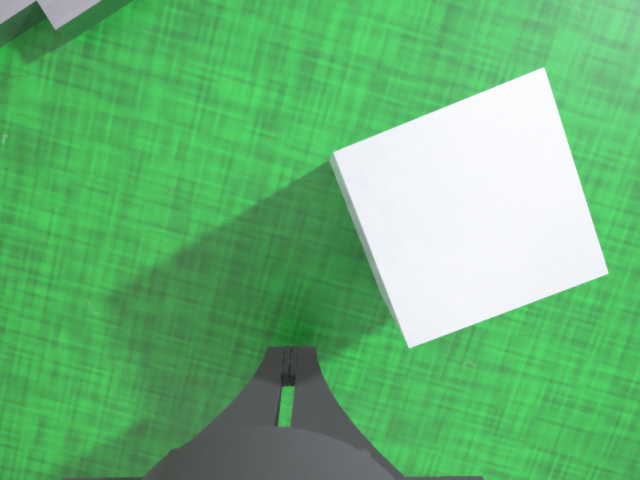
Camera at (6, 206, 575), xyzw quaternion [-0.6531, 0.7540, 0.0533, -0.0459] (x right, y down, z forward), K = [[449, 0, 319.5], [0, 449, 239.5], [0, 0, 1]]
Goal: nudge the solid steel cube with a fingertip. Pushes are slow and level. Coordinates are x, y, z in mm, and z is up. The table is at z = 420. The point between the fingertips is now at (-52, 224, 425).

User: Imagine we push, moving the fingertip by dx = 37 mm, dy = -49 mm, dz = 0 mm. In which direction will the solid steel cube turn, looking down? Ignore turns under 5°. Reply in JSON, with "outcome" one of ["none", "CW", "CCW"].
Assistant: {"outcome": "CCW"}

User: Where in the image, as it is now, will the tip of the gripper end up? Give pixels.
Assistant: (419, 228)

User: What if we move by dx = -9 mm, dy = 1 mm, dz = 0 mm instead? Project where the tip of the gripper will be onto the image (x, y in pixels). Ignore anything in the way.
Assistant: (294, 375)

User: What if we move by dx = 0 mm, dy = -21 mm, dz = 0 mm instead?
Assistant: (350, 343)
